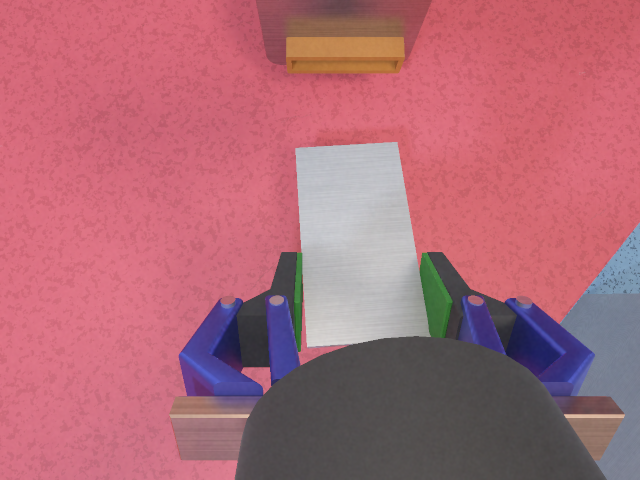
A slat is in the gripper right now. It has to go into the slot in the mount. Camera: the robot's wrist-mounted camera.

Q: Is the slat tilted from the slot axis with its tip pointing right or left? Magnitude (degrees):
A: Left, 5°

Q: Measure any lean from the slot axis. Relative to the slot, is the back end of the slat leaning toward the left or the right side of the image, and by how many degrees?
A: Toward the right side, 5 degrees

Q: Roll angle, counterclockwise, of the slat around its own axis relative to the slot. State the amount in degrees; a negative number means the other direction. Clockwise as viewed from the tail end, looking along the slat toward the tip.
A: 0

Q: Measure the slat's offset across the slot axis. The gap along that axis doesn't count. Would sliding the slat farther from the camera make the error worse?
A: Yes

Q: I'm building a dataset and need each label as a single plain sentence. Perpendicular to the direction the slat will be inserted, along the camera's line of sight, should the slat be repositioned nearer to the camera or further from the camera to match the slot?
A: It should be repositioned nearer to the camera.

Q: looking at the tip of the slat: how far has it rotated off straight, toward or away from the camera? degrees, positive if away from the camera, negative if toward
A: +11°

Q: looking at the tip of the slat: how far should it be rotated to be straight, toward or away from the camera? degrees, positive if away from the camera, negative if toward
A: -11°

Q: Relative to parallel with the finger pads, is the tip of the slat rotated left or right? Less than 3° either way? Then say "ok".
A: Left
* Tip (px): [345, 148]
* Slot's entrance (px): [344, 65]
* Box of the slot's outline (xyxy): [291, 60, 398, 70]
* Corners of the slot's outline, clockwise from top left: [291, 60], [398, 60], [394, 70], [292, 70]
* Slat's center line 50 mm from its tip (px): [357, 252]
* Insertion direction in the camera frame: [0.00, -0.99, 0.16]
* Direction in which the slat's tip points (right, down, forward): [-0.07, -0.93, 0.36]
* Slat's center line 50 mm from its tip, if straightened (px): [347, 258]
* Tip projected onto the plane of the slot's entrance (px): [344, 73]
